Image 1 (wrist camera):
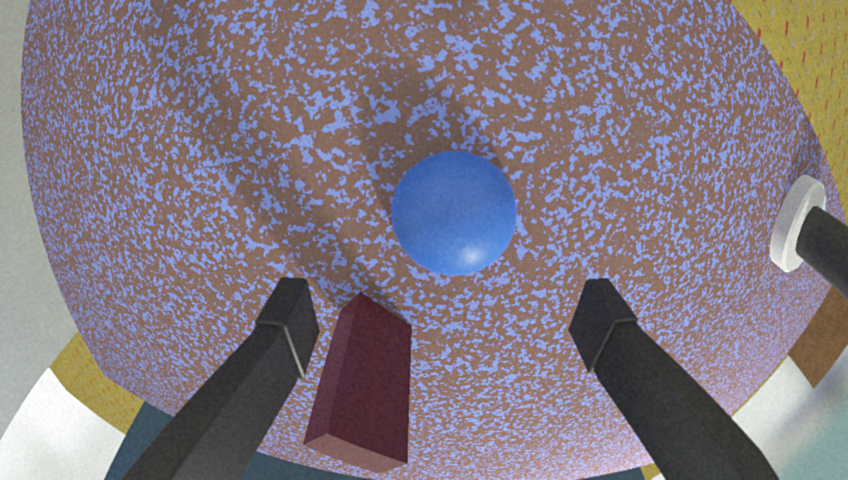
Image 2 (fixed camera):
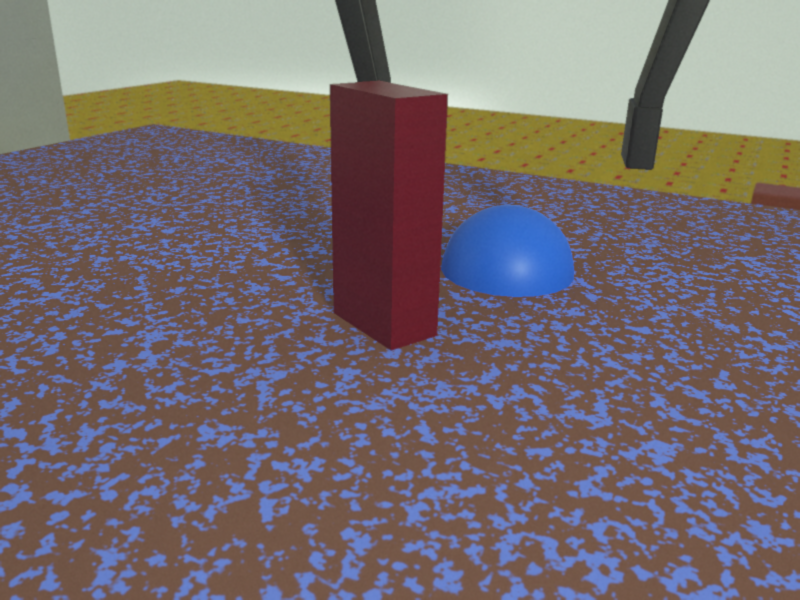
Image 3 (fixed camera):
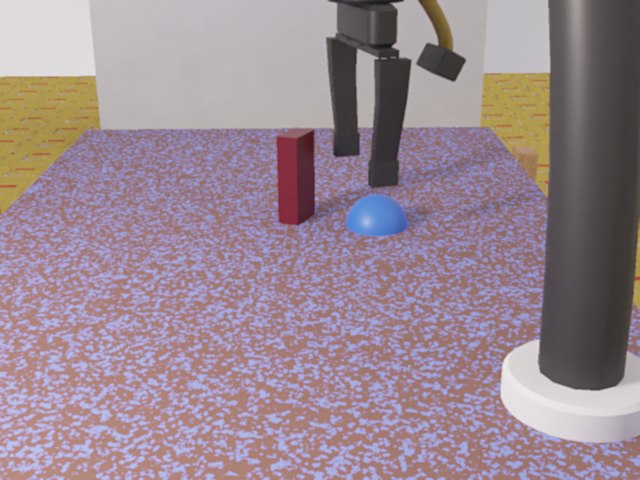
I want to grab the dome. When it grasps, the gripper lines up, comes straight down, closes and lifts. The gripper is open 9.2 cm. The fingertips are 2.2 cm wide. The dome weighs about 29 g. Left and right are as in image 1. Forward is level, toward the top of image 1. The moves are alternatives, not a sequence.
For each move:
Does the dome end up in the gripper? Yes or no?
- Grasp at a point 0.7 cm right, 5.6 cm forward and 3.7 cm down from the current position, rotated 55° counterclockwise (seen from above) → No
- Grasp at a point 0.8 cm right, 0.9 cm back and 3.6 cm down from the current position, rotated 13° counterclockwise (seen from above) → No
